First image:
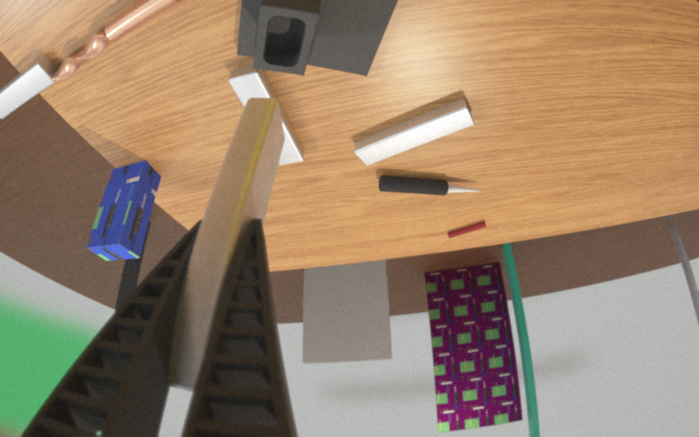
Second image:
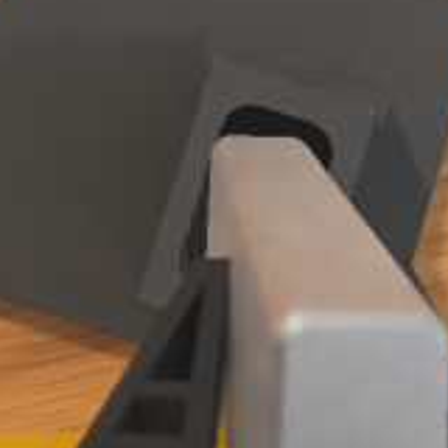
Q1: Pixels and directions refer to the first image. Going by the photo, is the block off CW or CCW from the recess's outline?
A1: It's off 15° CCW.
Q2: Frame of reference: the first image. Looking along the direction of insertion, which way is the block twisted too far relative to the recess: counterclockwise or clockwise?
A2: counterclockwise
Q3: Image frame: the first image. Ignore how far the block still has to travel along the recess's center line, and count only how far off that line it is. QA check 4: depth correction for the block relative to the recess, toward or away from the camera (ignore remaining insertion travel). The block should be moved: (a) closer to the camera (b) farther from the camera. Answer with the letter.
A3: a
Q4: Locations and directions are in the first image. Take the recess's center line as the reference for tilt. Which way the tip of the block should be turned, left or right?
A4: It should be turned to the left.
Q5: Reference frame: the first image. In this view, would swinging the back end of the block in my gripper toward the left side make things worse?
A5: Yes
